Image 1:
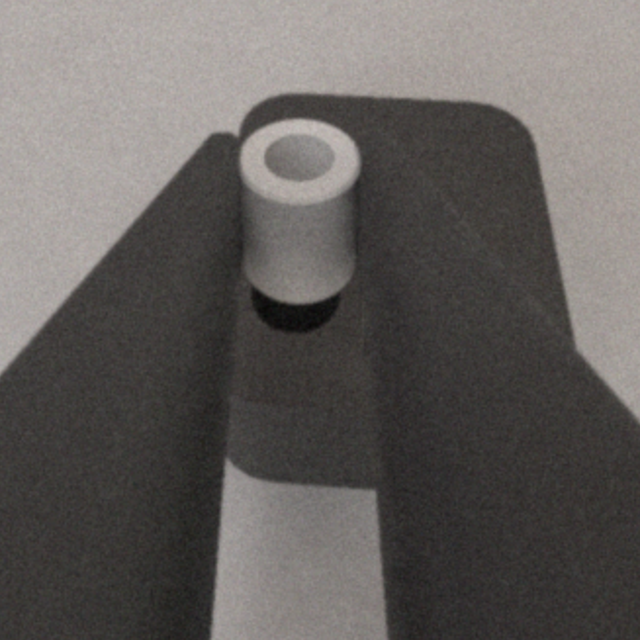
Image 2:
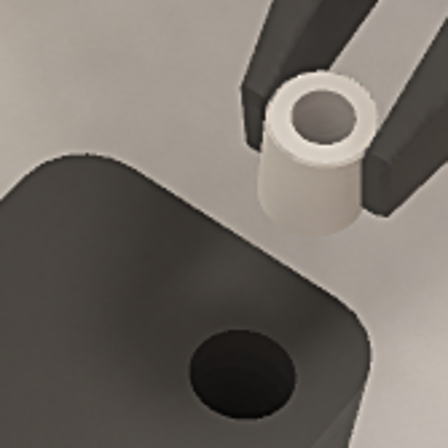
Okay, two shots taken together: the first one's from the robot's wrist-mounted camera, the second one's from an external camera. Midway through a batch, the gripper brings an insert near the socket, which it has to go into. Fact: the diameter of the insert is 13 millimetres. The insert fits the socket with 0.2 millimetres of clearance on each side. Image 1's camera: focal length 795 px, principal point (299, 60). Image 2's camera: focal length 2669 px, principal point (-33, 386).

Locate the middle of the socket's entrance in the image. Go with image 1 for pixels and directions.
(295, 292)

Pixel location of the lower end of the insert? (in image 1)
(299, 256)

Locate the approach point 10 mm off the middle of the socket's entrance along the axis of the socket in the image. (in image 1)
(295, 252)

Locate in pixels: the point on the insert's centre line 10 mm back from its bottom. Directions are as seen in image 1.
(299, 195)

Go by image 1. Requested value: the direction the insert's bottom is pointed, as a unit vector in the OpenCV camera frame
[0.00, 0.81, 0.58]

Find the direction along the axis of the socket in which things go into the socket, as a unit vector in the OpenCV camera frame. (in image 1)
[0.00, 0.75, 0.66]

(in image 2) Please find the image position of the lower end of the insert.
(312, 189)

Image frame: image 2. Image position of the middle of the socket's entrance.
(242, 374)

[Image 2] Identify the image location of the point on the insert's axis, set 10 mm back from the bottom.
(319, 144)

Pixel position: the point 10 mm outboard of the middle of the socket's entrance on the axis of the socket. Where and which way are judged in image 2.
(251, 330)

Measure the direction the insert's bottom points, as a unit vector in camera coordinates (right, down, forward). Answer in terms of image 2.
[0.03, 0.46, 0.89]

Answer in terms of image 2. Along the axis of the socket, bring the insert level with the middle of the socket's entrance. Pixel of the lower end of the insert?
(285, 309)

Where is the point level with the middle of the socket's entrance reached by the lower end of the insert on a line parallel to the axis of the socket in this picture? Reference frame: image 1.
(299, 366)

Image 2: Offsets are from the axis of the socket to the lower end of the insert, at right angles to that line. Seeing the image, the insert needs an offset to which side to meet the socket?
The left

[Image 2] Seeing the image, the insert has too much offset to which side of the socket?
The right

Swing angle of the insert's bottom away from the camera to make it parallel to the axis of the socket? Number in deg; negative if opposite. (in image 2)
-6

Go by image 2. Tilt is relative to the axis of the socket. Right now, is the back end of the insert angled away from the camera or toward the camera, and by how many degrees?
Toward the camera, 6 degrees

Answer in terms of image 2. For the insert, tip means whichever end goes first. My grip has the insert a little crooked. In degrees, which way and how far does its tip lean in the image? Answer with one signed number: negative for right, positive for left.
-2°

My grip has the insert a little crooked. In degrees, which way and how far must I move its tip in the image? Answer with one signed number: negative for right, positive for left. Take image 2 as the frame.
2°

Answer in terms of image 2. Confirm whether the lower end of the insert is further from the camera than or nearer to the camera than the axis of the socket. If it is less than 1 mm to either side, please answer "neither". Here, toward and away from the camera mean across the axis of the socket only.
further
